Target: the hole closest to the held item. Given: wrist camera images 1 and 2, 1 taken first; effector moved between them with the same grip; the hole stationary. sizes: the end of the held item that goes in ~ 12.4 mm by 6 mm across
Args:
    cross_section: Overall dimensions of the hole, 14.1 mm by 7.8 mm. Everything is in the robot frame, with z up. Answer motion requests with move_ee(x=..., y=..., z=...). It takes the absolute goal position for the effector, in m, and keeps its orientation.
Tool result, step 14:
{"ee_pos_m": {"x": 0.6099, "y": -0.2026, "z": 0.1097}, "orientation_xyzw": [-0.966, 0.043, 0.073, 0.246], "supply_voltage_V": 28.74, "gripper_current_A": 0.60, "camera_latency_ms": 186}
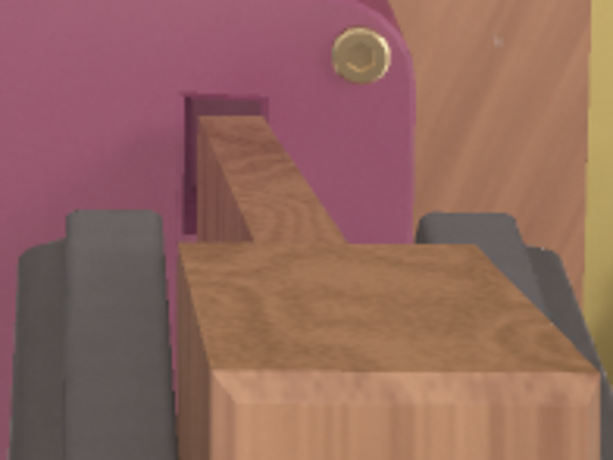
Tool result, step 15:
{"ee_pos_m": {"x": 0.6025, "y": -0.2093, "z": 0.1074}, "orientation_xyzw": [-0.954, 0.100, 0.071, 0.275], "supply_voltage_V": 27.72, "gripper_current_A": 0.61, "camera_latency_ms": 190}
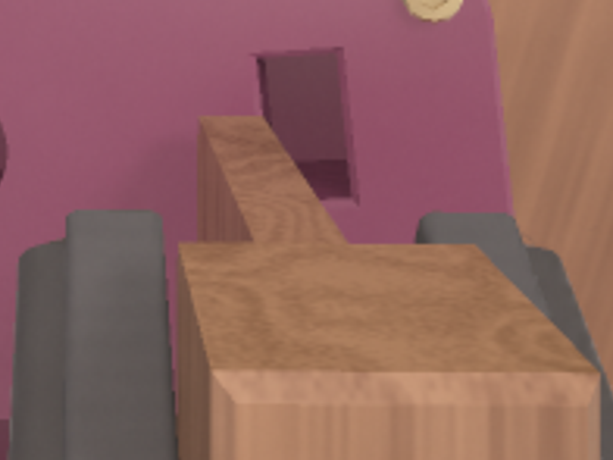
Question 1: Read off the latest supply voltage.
27.72 V
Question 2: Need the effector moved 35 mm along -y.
move_ee(x=0.6025, y=-0.2443, z=0.1074)
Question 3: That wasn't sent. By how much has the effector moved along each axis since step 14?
{"x": -0.0074, "y": -0.0067, "z": -0.0023}
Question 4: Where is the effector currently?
{"x": 0.6025, "y": -0.2093, "z": 0.1074}
